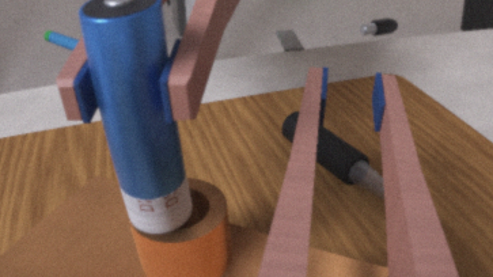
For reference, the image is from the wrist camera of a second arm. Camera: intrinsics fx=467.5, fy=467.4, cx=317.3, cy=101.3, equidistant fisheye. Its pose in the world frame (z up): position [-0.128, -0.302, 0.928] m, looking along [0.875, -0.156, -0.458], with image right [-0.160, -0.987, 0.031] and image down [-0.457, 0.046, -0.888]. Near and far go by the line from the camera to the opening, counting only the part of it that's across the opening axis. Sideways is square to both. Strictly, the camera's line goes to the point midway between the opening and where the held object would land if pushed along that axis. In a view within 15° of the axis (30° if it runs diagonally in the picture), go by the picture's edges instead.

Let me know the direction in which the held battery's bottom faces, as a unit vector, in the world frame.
[0.10, -0.01, -1.00]
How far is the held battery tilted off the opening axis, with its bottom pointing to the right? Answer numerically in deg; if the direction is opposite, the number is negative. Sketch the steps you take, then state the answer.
Bottom at [160, 210]
50 mm back along its center line: [131, 74]
If it were straight, that would be at [135, 66]
The difference has a component of 4.9 px to the left
At about 3.68 px/mm, that's 4.9 / 3.68 = 1.3 mm
Its upper end leans asin(1.3 / 50) = 1° that way, so its bottom points to the right
Answer: 1
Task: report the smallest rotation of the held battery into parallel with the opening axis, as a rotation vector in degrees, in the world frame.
[0, 6, 0]
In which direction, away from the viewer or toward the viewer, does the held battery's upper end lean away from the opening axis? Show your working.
If it were straight, the held battery would be seen about 51° from end-on
It's seen about 46° from end-on
Its upper end leans 51 - 46 = 5° toward the viewer, so its bottom points away from the viewer
Answer: toward
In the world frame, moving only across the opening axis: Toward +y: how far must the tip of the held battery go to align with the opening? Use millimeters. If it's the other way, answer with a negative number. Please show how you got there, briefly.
Move to the right ≈ 5.7 mm, along [0.22, -0.98, 0.00]
Move away from the viewer ≈ 4.5 mm, along [0.98, 0.22, 0.00]
y: 5.7 × -0.98 + 4.5 × 0.22 = -4.6 mm
Answer: -4.6
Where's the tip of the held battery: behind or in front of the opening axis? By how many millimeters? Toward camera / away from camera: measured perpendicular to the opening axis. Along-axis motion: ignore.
4.5 mm in front
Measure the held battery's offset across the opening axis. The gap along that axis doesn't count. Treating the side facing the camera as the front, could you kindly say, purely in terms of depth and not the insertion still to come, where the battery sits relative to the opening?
In front of it
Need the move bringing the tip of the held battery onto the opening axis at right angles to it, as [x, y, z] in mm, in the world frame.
[5.6, -4.5, 0.0]
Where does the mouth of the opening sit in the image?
[177, 207]
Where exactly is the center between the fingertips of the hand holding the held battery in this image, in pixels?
[122, 103]
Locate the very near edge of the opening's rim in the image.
[182, 229]
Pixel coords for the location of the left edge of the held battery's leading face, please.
[129, 216]
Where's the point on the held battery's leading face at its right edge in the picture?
[191, 203]
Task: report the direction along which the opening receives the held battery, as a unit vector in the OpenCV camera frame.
[-0.03, 0.89, 0.46]
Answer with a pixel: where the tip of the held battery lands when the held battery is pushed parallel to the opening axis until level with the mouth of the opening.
[162, 219]
